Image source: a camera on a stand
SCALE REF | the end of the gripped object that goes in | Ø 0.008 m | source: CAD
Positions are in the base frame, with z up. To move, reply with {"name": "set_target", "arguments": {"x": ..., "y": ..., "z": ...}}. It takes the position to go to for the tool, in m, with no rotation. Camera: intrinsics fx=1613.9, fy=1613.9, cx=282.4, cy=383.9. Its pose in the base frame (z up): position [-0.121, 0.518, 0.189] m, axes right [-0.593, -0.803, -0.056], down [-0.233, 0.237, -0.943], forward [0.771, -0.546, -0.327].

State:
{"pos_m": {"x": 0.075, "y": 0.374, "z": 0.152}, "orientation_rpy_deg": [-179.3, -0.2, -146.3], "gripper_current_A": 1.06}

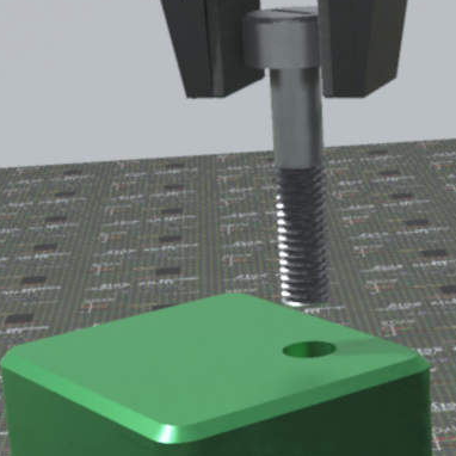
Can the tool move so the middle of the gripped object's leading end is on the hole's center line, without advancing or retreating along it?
{"name": "set_target", "arguments": {"x": 0.075, "y": 0.374, "z": 0.152}}
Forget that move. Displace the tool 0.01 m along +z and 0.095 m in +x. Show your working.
Now at {"x": 0.075, "y": 0.374, "z": 0.152}
Move by {"x": 0.095, "y": 0.000, "z": 0.010}
x: 0.075 + 0.095 = 0.170
y: 0.374 + 0.000 = 0.374
z: 0.152 + 0.010 = 0.162
Answer: {"name": "set_target", "arguments": {"x": 0.170, "y": 0.374, "z": 0.162}}
